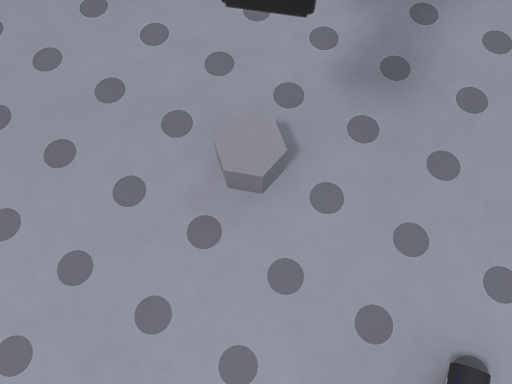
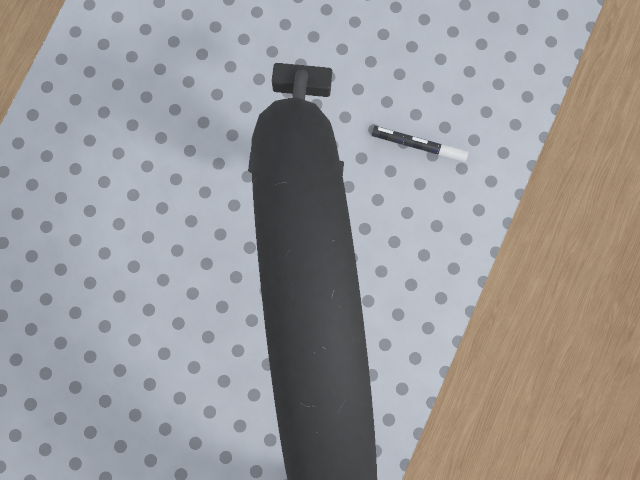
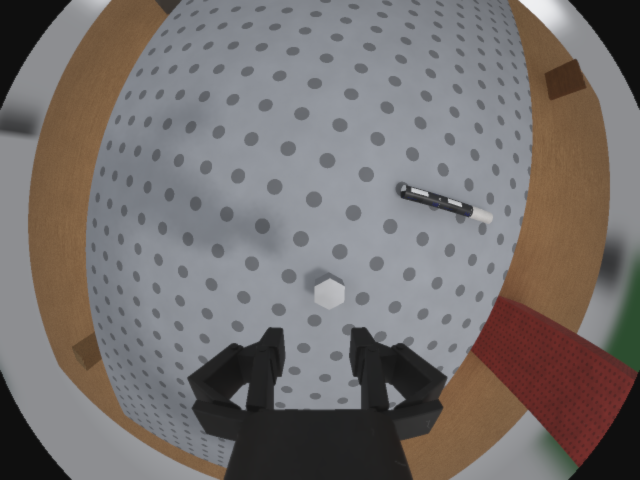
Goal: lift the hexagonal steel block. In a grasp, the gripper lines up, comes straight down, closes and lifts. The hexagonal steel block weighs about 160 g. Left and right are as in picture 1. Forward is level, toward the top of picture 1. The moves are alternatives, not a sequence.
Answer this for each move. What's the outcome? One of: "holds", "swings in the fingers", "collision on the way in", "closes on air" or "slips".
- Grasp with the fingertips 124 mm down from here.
collision on the way in
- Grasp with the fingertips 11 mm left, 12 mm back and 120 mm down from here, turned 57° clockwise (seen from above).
holds
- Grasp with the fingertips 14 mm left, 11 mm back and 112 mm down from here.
holds
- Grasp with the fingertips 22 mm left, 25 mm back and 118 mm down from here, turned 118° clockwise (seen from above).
holds
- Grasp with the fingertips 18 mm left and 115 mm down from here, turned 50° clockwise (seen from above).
holds
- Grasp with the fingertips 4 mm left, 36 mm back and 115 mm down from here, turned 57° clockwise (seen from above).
slips
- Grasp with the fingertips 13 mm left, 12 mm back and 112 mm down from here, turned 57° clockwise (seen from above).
holds
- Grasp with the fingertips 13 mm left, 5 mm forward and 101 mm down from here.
closes on air
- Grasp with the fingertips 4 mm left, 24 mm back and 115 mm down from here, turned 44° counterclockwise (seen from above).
collision on the way in
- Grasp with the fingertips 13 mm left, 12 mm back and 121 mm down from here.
holds
